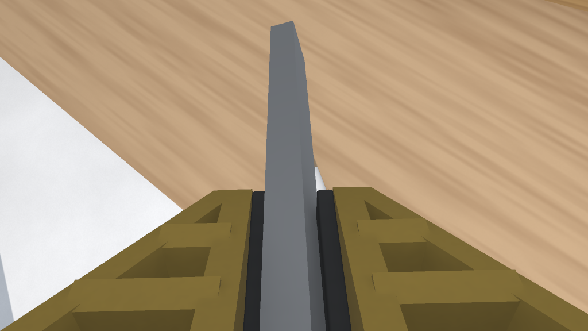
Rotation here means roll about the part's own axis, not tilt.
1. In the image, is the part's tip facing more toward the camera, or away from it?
Away
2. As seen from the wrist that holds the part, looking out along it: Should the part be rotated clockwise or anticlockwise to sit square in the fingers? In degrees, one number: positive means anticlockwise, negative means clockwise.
-15
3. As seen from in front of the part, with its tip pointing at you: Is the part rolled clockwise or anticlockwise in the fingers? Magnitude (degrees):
Clockwise, 15°
